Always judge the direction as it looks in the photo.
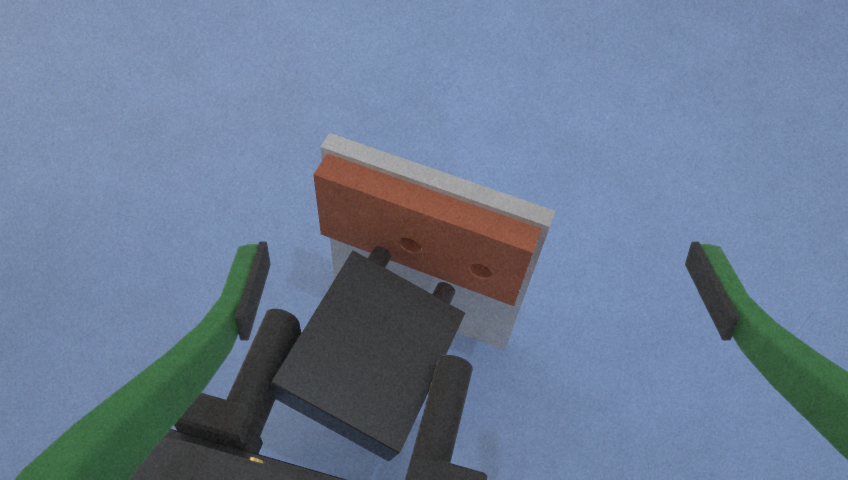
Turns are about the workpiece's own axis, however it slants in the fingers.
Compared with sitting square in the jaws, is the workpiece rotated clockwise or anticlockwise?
clockwise
